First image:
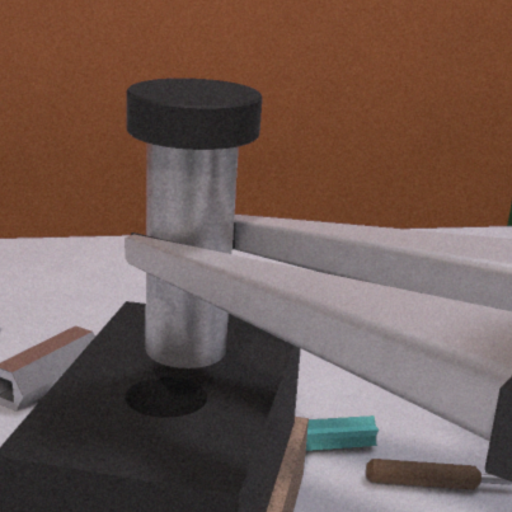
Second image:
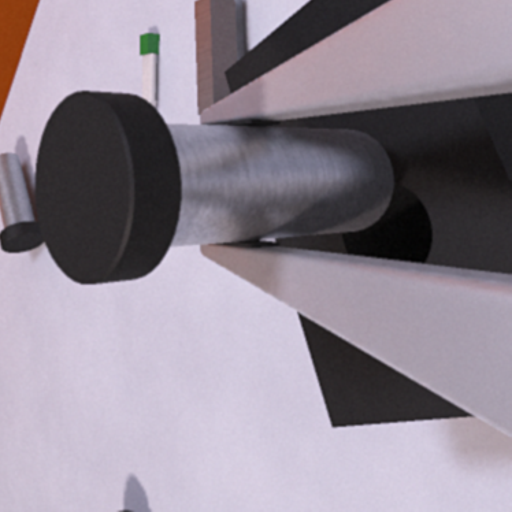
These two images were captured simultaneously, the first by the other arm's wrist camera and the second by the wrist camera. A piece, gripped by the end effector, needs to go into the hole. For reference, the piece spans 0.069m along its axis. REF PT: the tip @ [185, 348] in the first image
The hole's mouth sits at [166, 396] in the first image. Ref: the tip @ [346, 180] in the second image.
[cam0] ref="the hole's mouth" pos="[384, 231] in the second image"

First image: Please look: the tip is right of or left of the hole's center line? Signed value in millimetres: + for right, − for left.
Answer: +5
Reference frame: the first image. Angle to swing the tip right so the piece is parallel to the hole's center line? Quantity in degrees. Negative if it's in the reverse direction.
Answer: +1
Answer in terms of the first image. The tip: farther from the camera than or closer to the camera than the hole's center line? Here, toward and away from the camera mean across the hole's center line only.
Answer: Farther
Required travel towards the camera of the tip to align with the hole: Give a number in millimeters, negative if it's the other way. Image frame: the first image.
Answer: +11
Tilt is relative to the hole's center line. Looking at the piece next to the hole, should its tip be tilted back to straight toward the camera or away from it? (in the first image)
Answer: Its tip should be tilted back toward the camera.
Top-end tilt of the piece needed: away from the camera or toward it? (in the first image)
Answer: The top end needs tilting 2° away from the camera.
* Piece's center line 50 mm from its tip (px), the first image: [191, 170]
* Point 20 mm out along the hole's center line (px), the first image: [166, 329]
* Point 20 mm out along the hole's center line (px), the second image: [321, 235]
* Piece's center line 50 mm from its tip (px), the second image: [166, 185]
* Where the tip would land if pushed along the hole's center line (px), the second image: [374, 180]
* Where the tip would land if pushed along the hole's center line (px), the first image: [185, 378]
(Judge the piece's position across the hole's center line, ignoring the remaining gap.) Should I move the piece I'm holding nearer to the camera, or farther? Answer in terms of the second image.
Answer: I should move it nearer.
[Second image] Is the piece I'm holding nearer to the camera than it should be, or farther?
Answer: It's farther than it should be.
